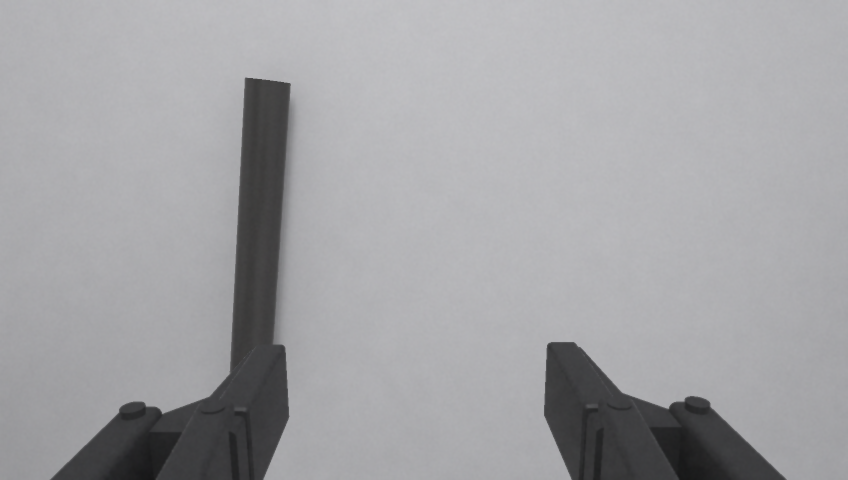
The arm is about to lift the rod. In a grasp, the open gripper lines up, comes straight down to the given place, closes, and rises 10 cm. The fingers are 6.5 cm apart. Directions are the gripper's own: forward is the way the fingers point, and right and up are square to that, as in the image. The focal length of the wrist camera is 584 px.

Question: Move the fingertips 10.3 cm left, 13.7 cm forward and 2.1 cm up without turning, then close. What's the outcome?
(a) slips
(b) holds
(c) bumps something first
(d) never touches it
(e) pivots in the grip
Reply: c
